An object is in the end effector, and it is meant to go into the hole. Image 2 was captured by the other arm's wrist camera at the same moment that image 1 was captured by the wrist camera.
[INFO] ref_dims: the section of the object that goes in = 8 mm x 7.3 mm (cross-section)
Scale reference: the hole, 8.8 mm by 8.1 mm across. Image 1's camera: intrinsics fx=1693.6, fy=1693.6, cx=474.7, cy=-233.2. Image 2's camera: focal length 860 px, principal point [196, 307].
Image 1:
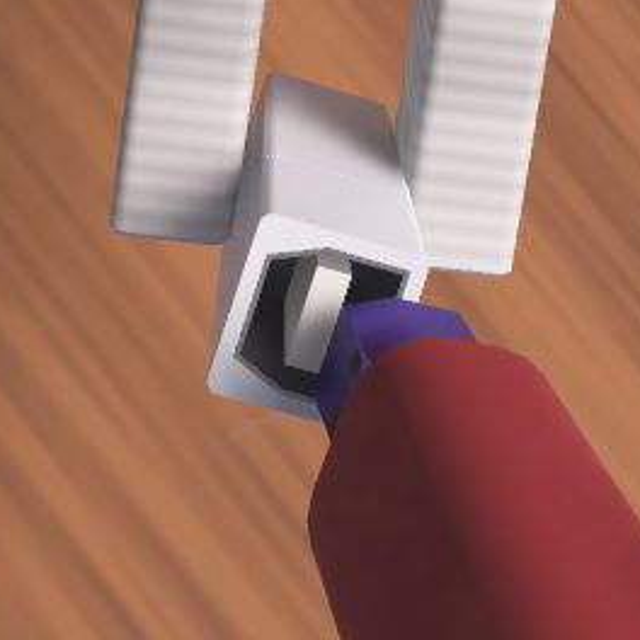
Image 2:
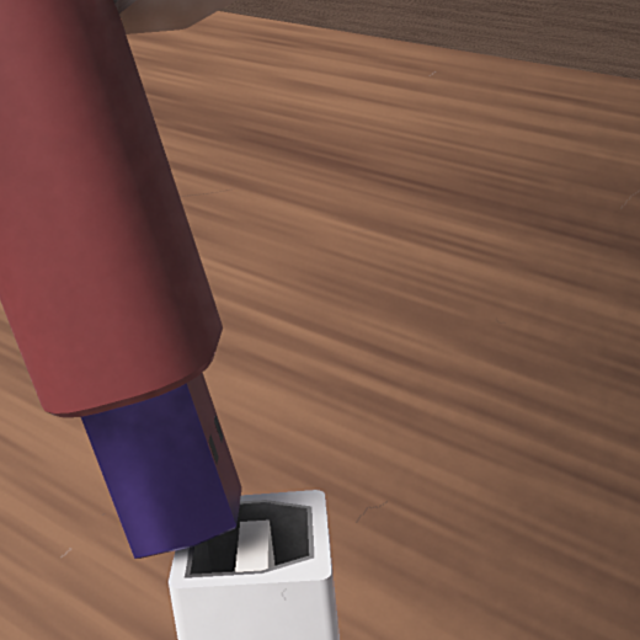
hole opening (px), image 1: [318, 324]
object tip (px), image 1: [382, 358]
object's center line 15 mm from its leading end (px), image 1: [445, 493]
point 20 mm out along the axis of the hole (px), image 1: [327, 473]
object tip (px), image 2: [192, 520]
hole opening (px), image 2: [251, 535]
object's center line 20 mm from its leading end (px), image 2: [99, 263]
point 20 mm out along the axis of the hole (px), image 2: [215, 267]
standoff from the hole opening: 1.2 mm
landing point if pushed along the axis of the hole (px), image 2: [194, 535]
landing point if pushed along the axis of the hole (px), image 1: [381, 351]
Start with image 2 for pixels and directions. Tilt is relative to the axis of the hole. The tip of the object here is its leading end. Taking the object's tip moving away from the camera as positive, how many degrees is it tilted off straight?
-4°
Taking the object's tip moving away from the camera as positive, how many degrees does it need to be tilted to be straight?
4°
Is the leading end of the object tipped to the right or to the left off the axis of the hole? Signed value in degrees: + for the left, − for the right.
-10
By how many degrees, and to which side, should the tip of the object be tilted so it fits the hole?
10° to the left
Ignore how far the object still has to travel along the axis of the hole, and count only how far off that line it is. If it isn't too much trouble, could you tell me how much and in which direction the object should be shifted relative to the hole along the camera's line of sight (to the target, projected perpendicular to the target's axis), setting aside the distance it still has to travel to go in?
1.1 mm toward the camera
